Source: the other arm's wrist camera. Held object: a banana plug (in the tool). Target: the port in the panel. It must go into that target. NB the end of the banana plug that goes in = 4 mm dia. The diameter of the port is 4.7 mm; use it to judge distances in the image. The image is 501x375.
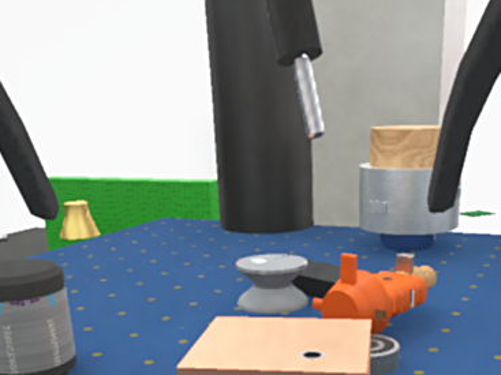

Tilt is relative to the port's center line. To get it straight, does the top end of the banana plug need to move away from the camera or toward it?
Toward
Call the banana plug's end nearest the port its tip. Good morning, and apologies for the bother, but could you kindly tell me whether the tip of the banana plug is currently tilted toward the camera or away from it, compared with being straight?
Toward
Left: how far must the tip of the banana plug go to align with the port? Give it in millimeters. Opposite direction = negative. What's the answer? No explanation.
1.7
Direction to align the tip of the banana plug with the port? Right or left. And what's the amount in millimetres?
left, 1.7 mm
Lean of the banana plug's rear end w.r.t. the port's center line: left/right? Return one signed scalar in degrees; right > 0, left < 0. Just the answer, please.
-11
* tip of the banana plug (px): [316, 137]
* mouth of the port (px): [312, 355]
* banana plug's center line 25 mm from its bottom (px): [293, 25]
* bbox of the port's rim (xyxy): [302, 351, 321, 358]
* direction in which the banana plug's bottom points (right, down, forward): [0.21, 0.97, 0.11]
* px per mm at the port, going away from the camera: 1.4
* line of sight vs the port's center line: 69 degrees
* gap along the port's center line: 53.1 mm
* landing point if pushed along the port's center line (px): [318, 352]
